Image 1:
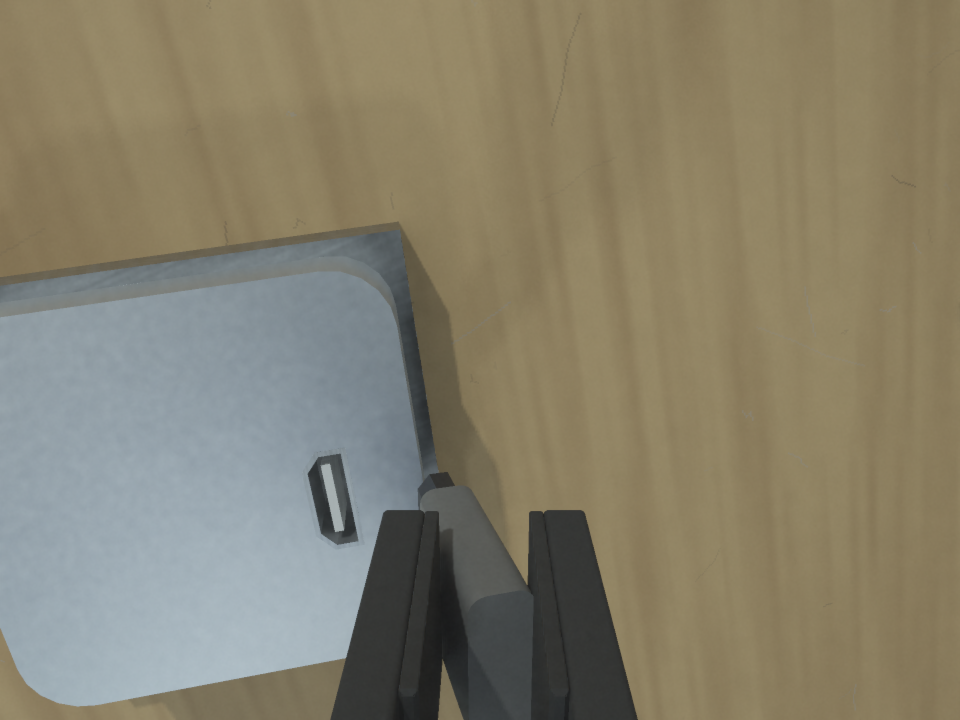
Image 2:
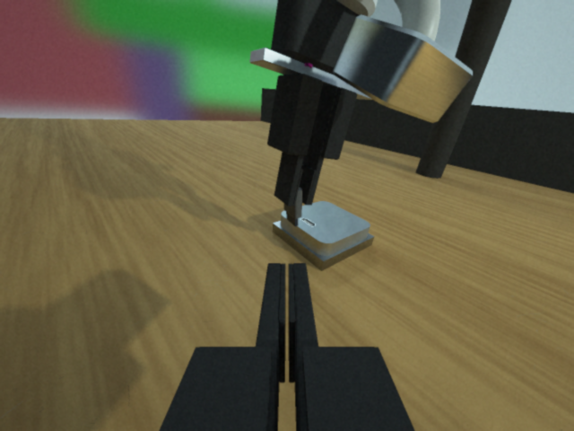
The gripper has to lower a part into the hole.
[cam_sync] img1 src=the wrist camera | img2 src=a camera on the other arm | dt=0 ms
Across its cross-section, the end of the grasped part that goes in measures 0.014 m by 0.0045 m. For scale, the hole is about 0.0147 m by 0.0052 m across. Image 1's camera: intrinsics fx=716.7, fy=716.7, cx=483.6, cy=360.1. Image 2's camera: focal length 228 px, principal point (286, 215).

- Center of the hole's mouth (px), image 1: (332, 501)
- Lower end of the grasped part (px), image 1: (433, 515)
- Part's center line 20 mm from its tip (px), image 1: (468, 594)
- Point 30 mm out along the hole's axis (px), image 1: (311, 638)
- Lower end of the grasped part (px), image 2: (293, 222)
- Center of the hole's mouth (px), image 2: (308, 222)
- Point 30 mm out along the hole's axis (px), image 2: (313, 190)
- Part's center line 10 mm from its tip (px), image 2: (292, 212)
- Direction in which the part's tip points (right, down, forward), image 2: [0.03, 0.84, 0.54]
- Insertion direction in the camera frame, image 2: [-0.09, 0.88, 0.46]
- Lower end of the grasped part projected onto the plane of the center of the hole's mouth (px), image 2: (292, 223)
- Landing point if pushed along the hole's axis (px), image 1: (432, 510)
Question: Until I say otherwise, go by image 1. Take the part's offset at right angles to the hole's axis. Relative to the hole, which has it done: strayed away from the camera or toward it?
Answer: away
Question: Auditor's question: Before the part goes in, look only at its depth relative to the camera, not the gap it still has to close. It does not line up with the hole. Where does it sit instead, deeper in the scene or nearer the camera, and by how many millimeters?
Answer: Deeper in the scene, 1.9 mm
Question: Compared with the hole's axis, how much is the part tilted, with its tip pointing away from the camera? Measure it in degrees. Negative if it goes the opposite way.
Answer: 1
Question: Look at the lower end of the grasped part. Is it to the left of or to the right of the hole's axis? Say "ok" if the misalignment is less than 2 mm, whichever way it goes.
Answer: Right
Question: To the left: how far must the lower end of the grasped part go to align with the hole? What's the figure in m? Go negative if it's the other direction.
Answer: 0.0148
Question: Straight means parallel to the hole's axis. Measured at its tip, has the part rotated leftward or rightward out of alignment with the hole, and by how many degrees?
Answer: Leftward, 9°
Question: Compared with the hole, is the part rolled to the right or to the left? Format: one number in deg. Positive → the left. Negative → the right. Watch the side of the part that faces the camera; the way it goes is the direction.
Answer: -7
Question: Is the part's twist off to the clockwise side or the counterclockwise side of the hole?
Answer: clockwise
